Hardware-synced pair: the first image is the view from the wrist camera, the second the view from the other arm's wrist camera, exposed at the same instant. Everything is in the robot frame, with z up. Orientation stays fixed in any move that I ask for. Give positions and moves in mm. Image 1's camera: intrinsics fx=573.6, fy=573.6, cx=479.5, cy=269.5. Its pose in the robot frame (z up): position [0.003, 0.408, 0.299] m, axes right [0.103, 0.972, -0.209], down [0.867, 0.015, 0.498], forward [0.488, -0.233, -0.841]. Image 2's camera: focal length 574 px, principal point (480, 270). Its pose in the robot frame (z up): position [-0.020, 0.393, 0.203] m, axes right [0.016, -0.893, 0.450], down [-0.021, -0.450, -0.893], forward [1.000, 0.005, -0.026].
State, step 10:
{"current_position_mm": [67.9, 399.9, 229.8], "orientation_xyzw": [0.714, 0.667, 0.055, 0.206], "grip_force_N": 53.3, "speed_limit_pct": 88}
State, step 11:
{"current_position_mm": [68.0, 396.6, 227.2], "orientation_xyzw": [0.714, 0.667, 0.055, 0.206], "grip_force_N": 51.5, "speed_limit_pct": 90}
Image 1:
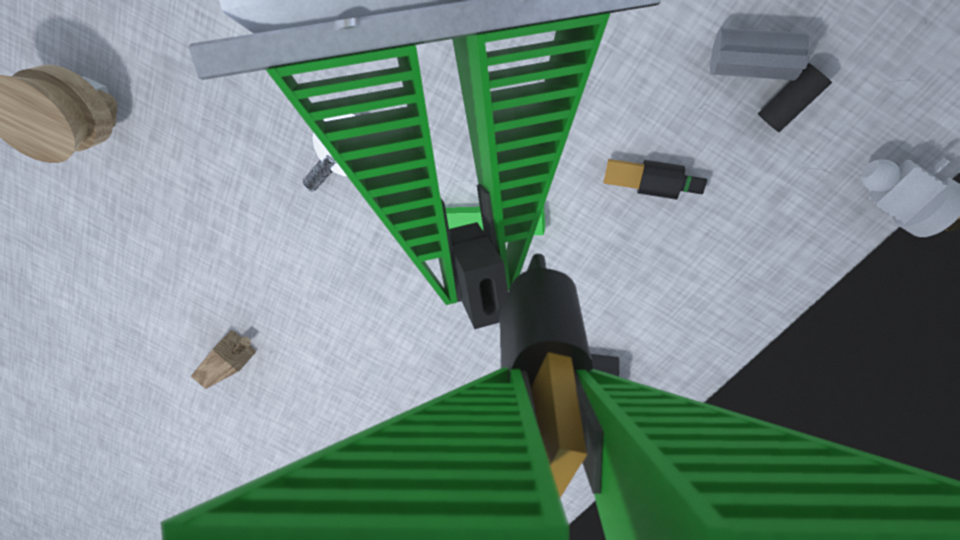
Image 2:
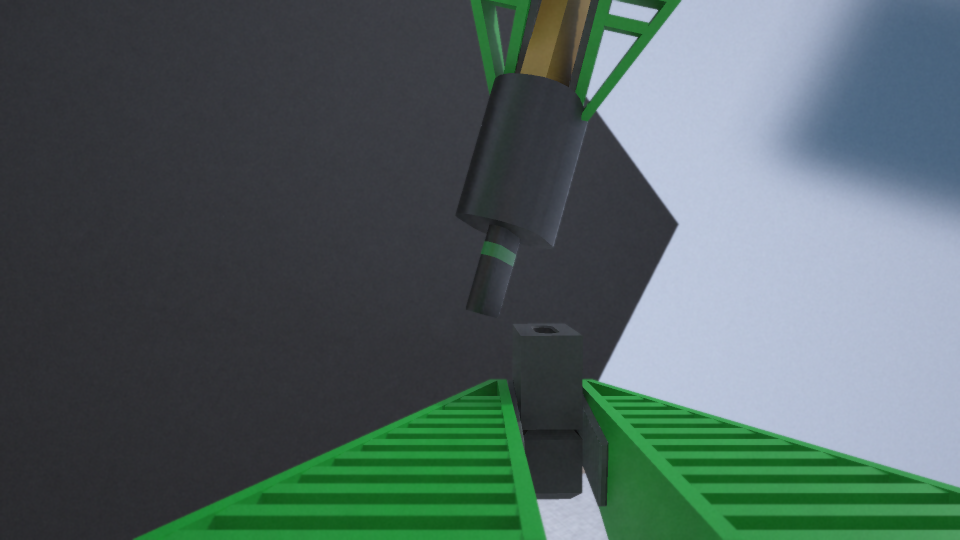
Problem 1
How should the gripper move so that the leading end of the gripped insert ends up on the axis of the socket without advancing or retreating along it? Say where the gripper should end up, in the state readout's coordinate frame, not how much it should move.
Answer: [74.0, 388.1, 231.5]
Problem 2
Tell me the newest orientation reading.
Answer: [0.714, 0.667, 0.055, 0.206]
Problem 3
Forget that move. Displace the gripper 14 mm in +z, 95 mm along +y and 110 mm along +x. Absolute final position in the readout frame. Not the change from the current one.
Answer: [178.0, 491.6, 241.2]
